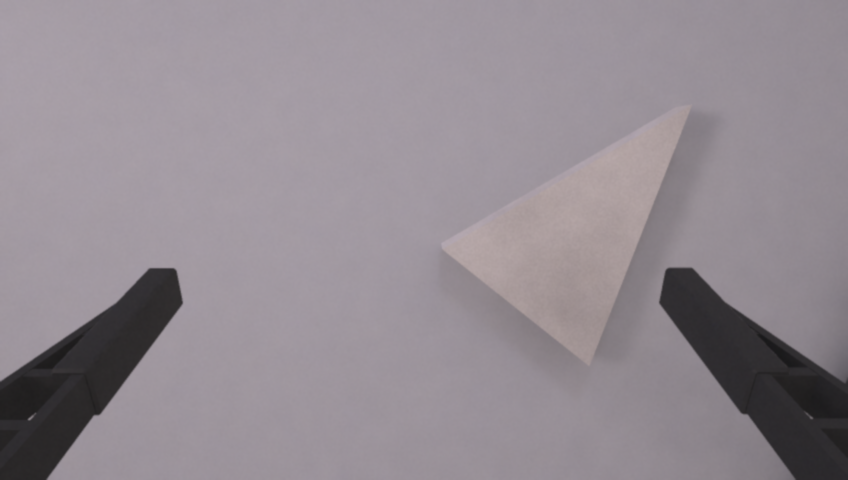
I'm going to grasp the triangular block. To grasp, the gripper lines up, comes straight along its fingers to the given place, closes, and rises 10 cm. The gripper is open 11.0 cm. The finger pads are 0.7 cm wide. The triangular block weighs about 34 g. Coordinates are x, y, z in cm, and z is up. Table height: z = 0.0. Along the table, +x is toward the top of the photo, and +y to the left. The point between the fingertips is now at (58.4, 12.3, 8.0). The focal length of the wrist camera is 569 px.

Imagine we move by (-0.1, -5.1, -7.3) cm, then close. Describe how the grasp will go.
It's held firmly, and lifts cleanly.

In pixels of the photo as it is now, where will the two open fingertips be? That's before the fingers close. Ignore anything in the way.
(411, 239) and (720, 239)

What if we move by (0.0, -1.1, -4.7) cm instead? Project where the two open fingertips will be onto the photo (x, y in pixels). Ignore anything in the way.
(279, 249) and (633, 249)

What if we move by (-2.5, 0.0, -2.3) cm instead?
(221, 353) and (620, 353)
